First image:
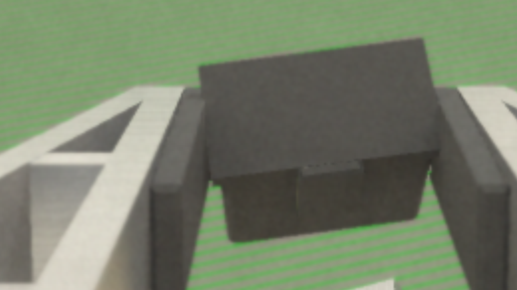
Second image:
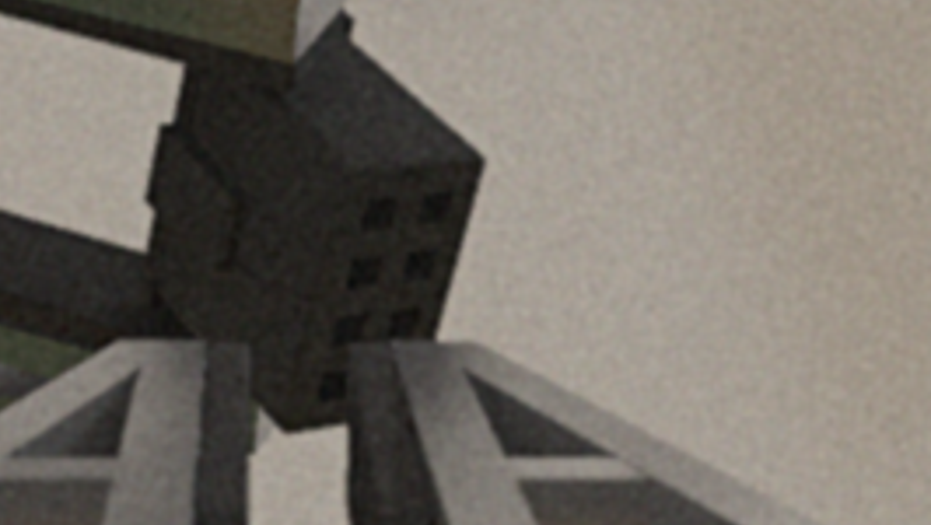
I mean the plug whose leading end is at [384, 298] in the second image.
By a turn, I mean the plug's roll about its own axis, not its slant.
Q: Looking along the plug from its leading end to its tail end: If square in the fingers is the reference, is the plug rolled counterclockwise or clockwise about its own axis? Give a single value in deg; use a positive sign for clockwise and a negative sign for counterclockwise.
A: 8.0

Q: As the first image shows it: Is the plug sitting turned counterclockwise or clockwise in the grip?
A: counterclockwise

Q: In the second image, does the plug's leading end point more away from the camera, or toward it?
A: toward

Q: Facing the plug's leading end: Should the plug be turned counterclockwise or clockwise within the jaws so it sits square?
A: counterclockwise

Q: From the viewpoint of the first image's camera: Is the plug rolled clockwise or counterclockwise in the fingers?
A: counterclockwise
